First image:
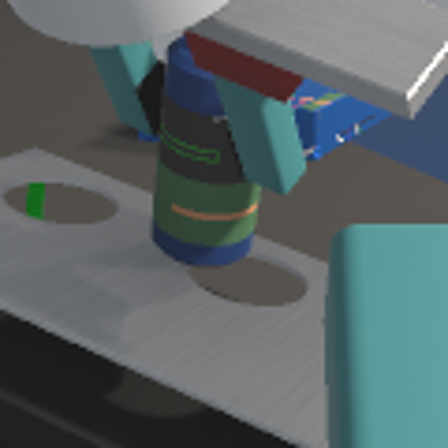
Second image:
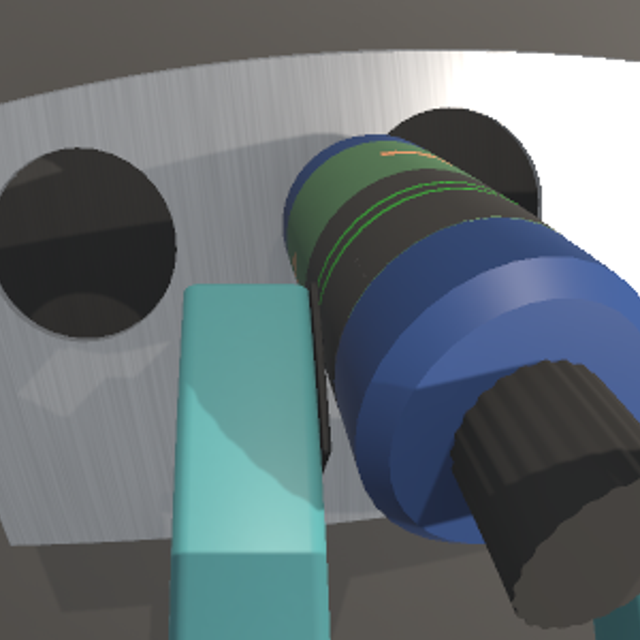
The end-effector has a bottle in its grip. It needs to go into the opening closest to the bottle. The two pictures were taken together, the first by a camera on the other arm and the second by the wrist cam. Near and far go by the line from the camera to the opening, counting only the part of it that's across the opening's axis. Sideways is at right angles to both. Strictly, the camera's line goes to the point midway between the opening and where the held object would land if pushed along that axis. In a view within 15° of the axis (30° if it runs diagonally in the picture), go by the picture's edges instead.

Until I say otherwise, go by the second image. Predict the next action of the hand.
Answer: Tilt the bottle's back end 6° up in the image and 6° towards the camera, pivoting on its leading end. Shift the bottle 7.7 mm up in the image and 12.3 mm away from the camera. Then guide it straight in.

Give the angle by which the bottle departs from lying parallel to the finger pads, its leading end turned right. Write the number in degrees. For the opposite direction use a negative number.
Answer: -2
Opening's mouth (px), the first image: (248, 276)
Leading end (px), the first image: (200, 243)
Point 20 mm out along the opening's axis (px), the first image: (262, 202)
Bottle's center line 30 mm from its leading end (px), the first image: (214, 135)
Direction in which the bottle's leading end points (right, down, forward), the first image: [-0.14, 0.75, 0.65]
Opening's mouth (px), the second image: (455, 207)
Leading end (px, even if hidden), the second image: (369, 219)
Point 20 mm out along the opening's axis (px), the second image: (507, 229)
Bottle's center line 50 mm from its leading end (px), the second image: (524, 425)
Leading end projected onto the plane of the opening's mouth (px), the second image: (364, 215)
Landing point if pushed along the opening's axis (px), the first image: (198, 256)

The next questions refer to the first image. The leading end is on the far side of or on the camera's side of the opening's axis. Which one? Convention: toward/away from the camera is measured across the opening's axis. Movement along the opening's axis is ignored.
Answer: Far side
